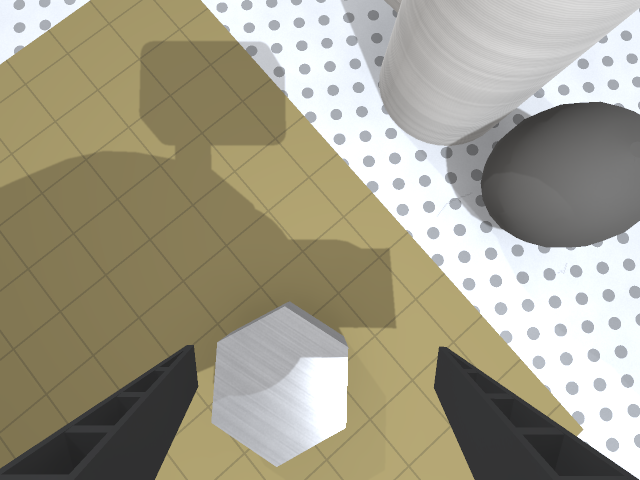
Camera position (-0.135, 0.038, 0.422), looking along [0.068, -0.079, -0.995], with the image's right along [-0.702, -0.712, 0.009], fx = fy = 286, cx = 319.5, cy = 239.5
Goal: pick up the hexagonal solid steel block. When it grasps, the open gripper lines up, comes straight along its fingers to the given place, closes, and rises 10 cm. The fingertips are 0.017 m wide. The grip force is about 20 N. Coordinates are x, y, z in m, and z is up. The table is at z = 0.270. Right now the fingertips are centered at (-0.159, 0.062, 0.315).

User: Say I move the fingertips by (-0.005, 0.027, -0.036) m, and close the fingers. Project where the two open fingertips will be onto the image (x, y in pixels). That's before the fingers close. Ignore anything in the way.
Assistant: (193, 390) and (375, 391)

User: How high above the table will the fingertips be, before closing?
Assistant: 0.010 m

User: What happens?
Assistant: It's held firmly, and lifts cleanly.

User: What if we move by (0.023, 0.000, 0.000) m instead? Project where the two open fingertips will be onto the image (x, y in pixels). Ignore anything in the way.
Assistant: (153, 318) and (389, 320)

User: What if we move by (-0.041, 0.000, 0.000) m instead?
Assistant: (274, 452) and (521, 453)
